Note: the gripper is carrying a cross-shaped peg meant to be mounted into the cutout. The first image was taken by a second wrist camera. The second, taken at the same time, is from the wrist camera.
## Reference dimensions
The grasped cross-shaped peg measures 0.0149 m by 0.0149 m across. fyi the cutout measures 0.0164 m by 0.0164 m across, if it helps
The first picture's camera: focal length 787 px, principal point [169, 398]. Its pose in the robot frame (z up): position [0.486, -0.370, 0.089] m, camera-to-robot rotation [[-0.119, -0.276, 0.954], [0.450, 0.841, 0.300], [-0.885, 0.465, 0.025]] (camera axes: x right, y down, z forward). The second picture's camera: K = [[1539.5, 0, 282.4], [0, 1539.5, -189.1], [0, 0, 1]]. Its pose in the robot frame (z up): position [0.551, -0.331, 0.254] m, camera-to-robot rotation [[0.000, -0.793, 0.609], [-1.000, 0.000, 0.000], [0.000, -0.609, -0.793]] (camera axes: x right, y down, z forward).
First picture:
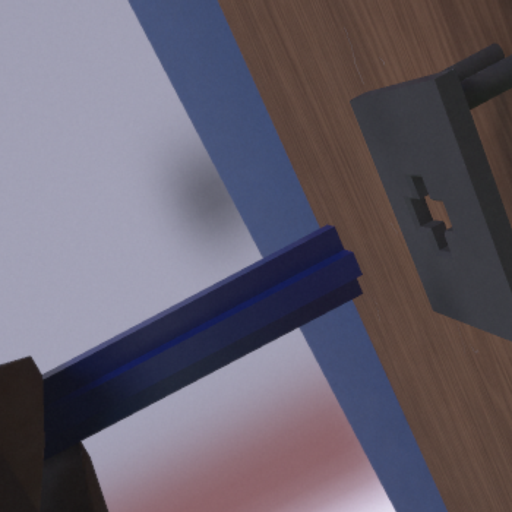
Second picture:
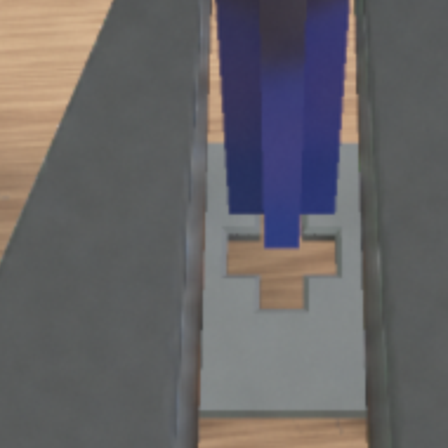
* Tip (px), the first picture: [345, 259]
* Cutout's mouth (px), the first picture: [428, 216]
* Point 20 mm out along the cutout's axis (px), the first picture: [339, 263]
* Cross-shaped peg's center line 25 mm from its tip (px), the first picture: [234, 317]
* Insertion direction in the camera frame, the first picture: [0.89, -0.46, -0.02]
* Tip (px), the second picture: [282, 197]
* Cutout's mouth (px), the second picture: [281, 252]
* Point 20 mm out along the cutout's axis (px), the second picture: [281, 197]
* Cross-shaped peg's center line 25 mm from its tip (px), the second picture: [282, 117]
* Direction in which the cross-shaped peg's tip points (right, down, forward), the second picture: [0.00, 0.61, 0.79]
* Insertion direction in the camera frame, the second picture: [0.00, 0.61, 0.79]
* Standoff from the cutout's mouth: 18.4 mm
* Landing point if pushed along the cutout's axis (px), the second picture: [282, 247]
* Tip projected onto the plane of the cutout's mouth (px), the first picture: [427, 216]
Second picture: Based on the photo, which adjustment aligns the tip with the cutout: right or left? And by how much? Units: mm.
0.1 mm left
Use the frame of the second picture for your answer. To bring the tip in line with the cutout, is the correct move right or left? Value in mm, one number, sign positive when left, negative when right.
+0.1
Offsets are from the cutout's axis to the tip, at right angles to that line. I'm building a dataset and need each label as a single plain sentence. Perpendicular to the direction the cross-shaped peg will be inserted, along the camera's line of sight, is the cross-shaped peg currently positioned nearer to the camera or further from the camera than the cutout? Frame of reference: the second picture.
It is positioned further from the camera.
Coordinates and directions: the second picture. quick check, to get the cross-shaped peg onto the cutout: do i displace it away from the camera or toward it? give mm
toward the camera, 0.7 mm
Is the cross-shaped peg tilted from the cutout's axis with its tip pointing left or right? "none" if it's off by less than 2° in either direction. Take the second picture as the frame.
none
